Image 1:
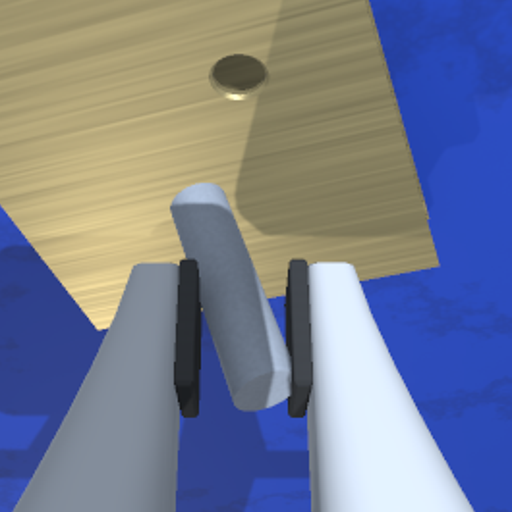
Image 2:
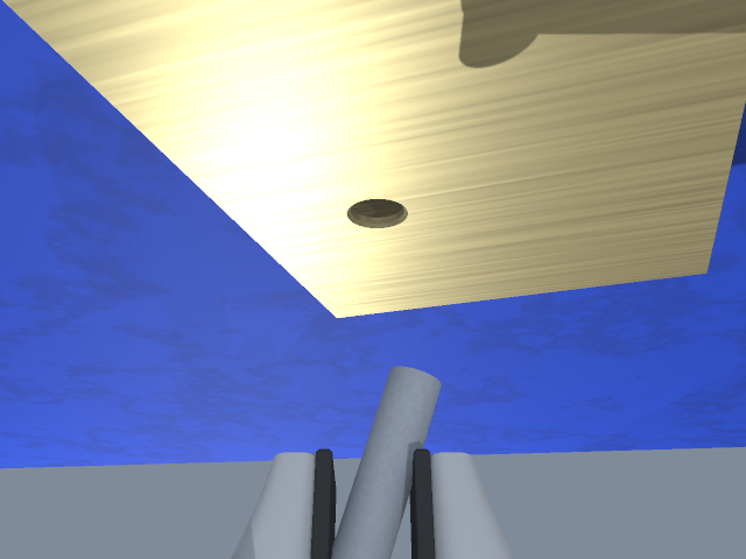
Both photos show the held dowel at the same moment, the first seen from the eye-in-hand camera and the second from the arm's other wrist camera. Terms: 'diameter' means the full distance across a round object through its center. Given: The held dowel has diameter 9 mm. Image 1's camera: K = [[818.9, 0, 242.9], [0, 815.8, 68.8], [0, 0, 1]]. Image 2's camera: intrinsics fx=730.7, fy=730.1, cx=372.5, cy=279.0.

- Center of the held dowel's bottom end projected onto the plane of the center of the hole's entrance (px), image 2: (411, 214)
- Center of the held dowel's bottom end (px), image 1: (197, 203)
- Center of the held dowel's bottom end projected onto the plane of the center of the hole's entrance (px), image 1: (205, 76)

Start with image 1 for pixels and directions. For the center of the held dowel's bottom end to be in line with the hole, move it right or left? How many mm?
6.2 mm right
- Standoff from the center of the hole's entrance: 31.1 mm
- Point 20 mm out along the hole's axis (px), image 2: (378, 315)
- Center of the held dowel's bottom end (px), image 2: (415, 377)
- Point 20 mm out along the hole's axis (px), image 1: (238, 154)

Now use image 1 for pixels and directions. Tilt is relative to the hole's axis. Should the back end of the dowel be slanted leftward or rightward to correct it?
It should be slanted leftward.

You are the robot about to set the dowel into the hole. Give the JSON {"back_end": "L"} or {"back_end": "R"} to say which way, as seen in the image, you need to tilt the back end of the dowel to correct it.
{"back_end": "L"}
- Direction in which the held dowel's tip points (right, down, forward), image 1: [-0.31, -0.61, 0.73]
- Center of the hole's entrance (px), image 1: (239, 77)
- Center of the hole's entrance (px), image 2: (377, 214)
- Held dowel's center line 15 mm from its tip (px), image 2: (389, 463)
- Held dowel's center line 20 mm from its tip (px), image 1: (235, 307)

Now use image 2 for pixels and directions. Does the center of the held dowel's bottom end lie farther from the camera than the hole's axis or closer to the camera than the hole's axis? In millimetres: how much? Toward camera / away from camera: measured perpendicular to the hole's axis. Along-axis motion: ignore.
0.5 mm farther
